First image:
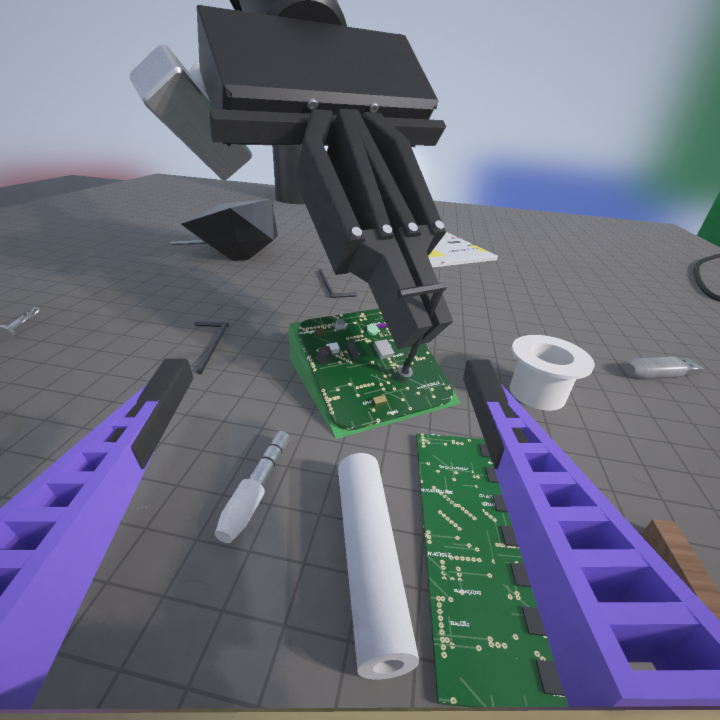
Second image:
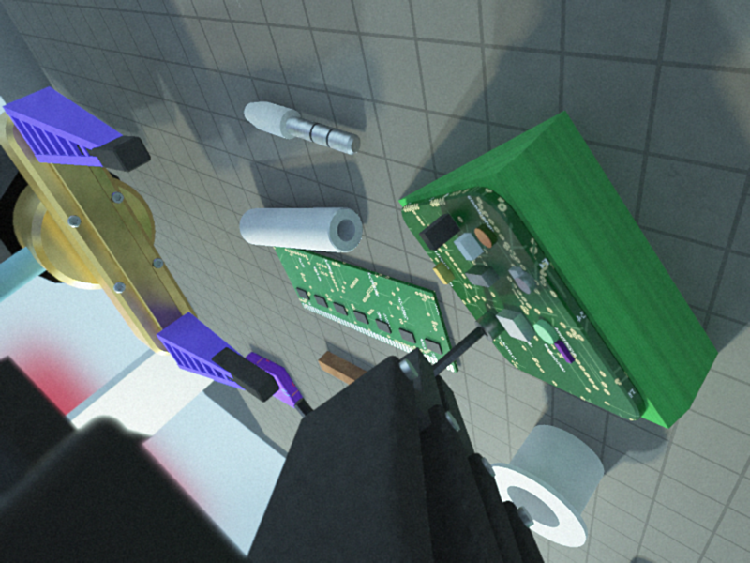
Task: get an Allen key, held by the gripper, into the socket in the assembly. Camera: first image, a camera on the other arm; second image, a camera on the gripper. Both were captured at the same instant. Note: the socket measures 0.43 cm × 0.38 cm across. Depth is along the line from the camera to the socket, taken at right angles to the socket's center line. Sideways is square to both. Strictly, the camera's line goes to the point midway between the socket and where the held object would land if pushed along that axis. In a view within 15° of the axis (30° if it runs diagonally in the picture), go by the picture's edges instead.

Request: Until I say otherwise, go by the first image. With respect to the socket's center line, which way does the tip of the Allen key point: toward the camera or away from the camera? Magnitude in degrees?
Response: Toward, 1°
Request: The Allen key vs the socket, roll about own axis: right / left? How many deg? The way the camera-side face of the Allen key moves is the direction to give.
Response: Can't tell exactly from this view: probably between 16° left and 17° right. A closer look or another angle would help.
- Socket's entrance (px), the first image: (405, 370)
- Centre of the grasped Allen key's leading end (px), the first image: (404, 370)
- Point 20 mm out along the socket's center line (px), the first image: (417, 346)
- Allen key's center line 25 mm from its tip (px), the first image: (418, 338)
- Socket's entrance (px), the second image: (483, 331)
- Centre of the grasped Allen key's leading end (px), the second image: (481, 330)
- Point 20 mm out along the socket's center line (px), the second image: (434, 373)
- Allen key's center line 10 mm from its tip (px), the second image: (457, 351)
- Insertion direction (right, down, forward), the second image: [0.77, -0.62, 0.14]
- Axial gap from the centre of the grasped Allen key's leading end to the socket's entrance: 0.2 mm
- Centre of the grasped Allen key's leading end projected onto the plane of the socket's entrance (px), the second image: (482, 329)
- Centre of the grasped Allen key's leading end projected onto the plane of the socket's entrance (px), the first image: (404, 371)
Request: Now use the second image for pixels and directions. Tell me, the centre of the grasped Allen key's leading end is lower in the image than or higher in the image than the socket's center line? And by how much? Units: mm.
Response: Higher, 0.6 mm
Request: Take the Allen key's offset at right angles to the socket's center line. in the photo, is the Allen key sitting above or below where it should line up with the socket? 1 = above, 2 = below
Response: 1
